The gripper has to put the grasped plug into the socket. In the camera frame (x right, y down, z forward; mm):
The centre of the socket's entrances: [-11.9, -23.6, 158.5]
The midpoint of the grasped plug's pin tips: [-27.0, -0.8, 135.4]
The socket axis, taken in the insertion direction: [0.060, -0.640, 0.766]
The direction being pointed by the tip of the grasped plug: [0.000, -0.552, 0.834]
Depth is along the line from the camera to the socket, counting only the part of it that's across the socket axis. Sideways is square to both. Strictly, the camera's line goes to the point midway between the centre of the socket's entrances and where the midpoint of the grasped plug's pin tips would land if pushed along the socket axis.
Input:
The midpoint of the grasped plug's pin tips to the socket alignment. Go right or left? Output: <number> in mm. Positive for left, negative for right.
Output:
-11.7
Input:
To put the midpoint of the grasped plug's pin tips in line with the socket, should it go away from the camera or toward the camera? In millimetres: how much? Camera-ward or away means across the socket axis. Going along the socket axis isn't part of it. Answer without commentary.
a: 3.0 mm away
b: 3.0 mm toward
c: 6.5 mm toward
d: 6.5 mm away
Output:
c
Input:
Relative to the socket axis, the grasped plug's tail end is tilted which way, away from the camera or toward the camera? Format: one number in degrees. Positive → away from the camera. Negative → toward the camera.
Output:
-7
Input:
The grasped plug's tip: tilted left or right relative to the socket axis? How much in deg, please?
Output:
Left, 1 degree
